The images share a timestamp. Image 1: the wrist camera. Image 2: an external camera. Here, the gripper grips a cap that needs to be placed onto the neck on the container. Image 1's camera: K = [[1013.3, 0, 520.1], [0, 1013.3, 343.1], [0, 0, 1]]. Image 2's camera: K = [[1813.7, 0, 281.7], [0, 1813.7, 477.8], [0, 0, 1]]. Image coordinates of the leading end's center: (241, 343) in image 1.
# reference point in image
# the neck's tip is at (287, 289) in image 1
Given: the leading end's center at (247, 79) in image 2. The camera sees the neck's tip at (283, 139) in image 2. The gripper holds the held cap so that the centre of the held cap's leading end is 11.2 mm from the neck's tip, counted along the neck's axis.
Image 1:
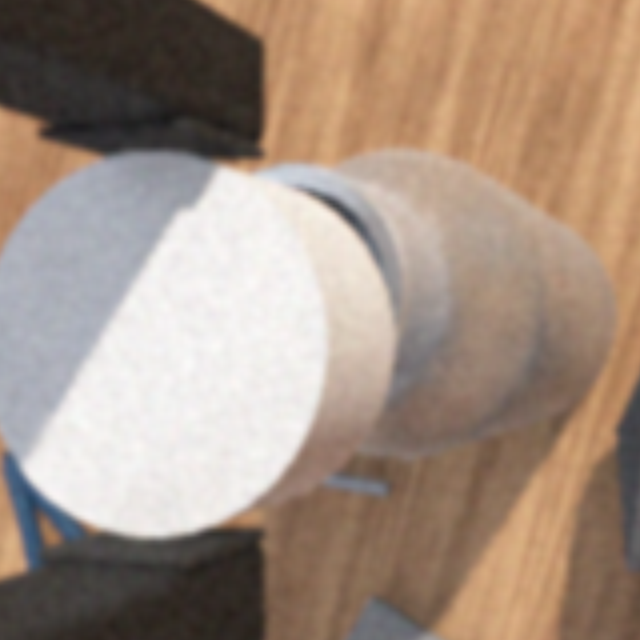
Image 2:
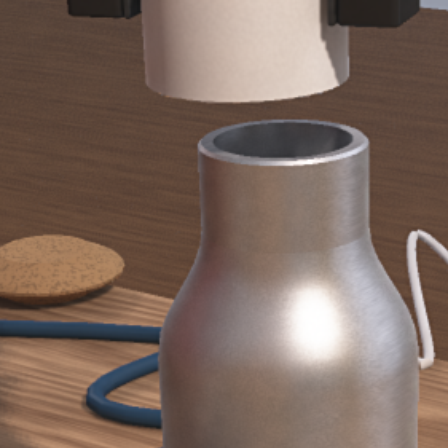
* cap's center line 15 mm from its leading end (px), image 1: (171, 343)
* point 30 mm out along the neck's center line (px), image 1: (155, 272)
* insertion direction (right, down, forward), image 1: [0.23, 0.01, 0.97]
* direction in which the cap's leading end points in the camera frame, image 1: [0.22, 0.00, 0.98]
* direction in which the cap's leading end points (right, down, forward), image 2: [0.03, 0.90, 0.43]
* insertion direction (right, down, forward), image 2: [0.02, 0.91, 0.42]
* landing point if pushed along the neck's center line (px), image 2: (249, 136)
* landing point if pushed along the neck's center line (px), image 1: (283, 344)
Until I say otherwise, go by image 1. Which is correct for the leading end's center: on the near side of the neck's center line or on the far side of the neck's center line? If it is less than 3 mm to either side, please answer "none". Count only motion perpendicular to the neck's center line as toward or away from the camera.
none
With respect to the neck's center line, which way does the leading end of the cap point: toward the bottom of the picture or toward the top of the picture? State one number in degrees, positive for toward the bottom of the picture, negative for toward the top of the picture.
0
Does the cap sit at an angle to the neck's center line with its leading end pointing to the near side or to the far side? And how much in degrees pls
0°
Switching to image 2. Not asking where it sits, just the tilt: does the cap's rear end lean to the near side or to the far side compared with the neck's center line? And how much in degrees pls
0°
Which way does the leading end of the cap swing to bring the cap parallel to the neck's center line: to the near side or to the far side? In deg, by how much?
0°
